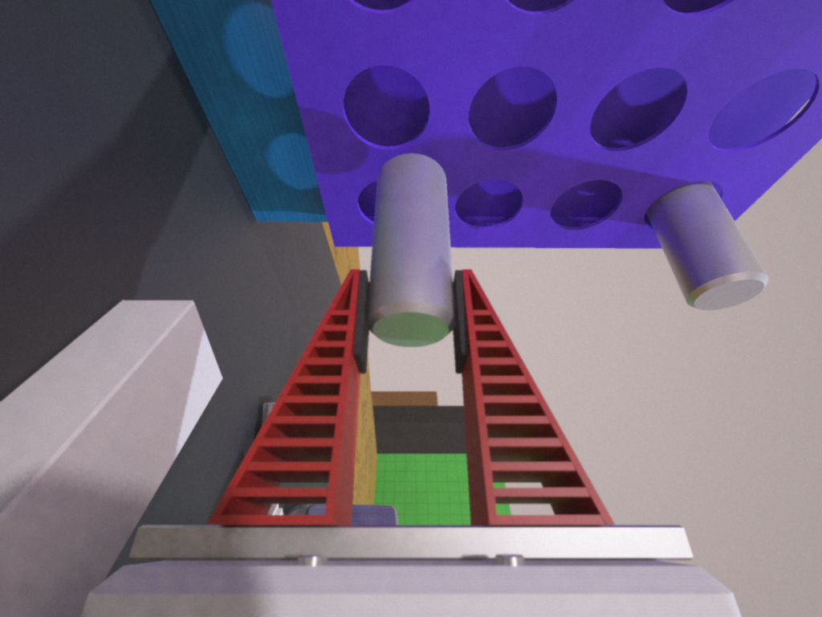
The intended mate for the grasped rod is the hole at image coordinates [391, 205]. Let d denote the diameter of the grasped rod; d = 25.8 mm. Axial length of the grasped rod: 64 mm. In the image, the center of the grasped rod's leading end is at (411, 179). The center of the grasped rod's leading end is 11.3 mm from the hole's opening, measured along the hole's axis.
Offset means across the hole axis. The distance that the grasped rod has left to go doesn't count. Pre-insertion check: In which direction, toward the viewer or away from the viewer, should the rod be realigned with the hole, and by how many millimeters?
Away from the viewer, 24.2 mm

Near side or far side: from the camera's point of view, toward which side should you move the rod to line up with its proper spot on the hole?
Far side

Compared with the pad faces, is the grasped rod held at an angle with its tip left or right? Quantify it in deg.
0°

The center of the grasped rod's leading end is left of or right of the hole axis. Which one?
Right

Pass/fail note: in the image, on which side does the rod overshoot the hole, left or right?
Right

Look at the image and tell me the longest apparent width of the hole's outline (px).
67

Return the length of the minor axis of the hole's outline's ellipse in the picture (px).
50

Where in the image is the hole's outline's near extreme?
(391, 178)

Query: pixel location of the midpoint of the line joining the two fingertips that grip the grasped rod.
(411, 283)

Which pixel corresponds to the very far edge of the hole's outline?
(391, 229)

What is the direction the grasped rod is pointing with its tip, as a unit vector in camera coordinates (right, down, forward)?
[0.01, -0.86, 0.51]

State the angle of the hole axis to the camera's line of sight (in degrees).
44

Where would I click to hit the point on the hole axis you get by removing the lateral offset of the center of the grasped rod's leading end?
(390, 224)

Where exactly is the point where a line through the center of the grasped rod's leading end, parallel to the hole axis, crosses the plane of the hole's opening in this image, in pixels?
(411, 160)
